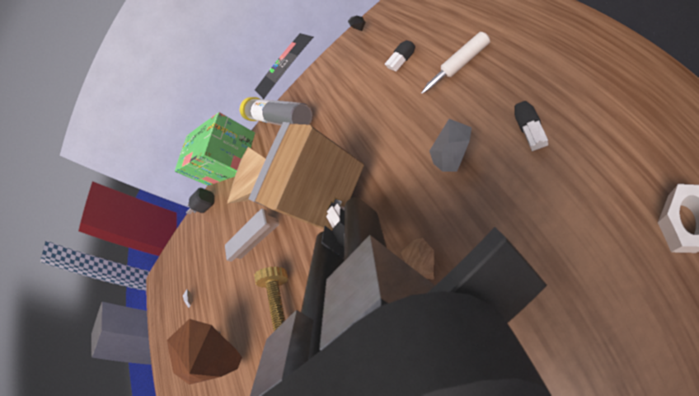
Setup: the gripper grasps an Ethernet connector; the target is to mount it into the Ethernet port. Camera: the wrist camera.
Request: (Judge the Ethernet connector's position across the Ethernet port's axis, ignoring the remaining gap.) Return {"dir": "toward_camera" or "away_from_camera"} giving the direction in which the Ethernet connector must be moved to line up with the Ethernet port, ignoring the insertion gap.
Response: {"dir": "away_from_camera"}
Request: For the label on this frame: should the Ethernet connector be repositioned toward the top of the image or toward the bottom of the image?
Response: Top
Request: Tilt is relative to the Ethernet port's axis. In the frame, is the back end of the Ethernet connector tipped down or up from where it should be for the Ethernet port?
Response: down
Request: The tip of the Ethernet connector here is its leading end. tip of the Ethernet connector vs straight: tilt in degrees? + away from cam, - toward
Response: +9°
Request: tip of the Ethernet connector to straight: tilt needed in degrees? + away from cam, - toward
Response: -9°
